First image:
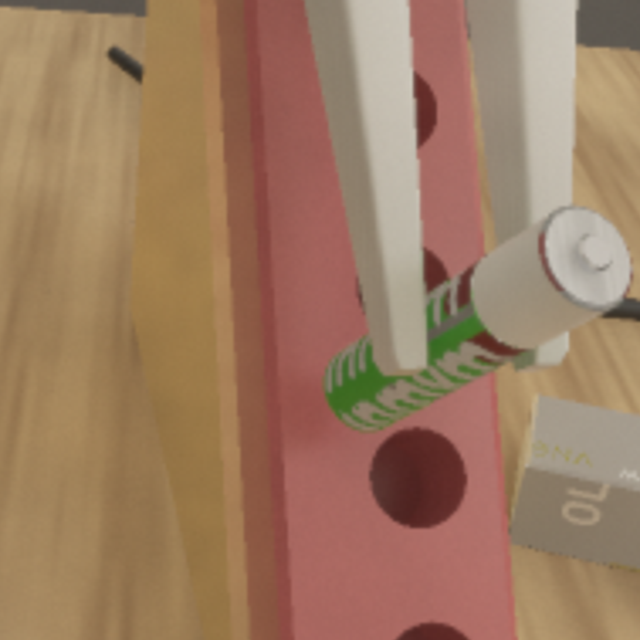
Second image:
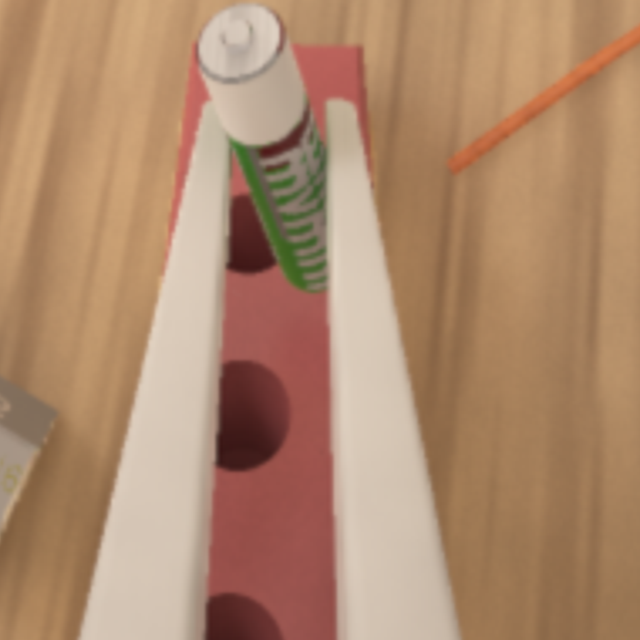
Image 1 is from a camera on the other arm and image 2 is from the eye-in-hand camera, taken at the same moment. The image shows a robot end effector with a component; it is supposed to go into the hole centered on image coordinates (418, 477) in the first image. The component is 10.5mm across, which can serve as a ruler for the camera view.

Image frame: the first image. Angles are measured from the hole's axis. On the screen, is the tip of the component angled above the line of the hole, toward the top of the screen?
No
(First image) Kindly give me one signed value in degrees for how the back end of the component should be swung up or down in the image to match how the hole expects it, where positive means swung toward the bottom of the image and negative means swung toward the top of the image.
+5°
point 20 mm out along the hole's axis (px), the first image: [475, 464]
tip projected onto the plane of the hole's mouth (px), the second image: [315, 301]
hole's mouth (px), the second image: [249, 232]
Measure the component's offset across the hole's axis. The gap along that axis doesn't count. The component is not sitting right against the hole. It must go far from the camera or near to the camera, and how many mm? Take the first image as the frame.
Far from the camera, by 6.4 mm.
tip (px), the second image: [317, 251]
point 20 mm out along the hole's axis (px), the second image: [249, 129]
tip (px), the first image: [361, 390]
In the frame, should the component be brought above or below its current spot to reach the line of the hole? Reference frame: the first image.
Below
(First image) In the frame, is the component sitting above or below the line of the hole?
Above
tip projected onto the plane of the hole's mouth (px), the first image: [339, 400]
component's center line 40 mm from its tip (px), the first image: [562, 271]
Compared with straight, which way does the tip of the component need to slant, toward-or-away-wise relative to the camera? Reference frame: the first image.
Away from the camera
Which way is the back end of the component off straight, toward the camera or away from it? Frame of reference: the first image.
Away from the camera, by 15°.
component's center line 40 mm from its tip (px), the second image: [247, 62]
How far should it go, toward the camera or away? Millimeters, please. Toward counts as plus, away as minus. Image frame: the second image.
-10.1 mm
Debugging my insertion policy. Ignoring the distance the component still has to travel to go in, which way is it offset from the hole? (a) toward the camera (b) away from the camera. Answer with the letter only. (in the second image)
a
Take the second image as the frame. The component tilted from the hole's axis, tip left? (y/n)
no
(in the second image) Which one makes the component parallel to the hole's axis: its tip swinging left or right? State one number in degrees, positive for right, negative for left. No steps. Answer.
-13
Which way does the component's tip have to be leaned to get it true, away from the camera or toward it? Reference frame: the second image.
Toward
